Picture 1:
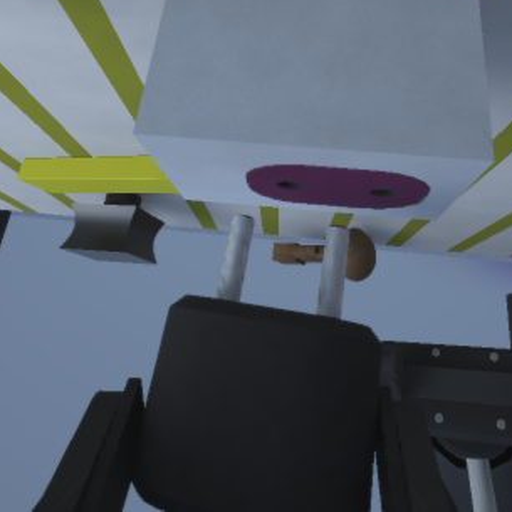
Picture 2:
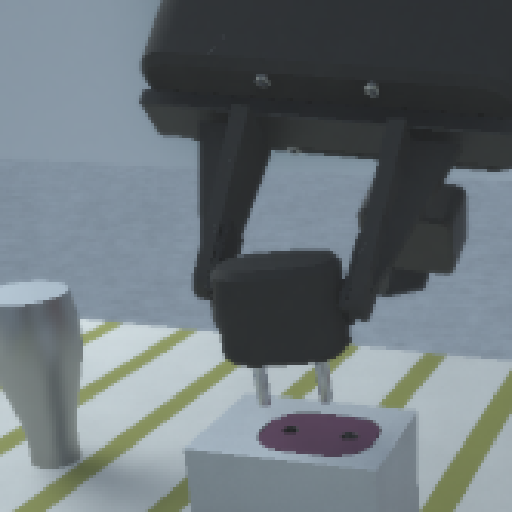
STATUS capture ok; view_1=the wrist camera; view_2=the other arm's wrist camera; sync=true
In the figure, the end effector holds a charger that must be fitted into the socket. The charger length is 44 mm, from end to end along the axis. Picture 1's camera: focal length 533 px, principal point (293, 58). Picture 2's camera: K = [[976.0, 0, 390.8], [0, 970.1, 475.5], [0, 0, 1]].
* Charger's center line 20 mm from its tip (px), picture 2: (286, 340)
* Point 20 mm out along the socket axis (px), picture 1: (330, 295)

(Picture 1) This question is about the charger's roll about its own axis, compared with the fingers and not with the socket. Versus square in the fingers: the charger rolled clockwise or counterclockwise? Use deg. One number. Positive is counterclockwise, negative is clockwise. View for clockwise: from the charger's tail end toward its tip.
12.8

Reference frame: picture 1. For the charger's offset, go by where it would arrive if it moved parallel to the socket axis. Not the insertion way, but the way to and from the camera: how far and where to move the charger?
3 mm farther from the camera
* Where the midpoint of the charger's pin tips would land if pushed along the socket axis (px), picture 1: (293, 181)
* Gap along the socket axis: 8 mm

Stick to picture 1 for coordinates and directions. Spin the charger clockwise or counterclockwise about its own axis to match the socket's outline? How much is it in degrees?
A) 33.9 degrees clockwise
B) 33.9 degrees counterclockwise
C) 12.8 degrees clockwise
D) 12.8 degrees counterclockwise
C

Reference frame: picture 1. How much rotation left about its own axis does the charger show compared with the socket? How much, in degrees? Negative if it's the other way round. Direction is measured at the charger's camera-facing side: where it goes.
12.8
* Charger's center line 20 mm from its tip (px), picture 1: (272, 336)
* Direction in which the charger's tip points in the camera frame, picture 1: [0.16, -0.87, 0.47]

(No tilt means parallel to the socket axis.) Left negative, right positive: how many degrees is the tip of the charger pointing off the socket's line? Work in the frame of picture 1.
4.2°
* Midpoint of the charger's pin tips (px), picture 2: (295, 402)

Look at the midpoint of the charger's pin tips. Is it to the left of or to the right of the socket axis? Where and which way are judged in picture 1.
Left

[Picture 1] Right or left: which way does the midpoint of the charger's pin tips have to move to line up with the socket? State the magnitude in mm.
9 mm right
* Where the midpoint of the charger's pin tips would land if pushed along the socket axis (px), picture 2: (297, 426)
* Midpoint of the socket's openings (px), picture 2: (319, 433)
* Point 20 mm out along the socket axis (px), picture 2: (316, 371)
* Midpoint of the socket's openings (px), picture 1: (335, 189)

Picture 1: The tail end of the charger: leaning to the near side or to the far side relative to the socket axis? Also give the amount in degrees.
0.2 degrees to the far side
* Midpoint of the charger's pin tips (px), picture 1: (290, 221)
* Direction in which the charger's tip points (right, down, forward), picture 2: [0.09, 0.89, 0.44]

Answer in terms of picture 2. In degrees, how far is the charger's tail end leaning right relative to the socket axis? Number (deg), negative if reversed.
-4.0

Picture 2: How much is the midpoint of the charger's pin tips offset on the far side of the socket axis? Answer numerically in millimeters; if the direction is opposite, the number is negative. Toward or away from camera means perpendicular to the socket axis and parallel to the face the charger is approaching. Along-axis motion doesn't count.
6
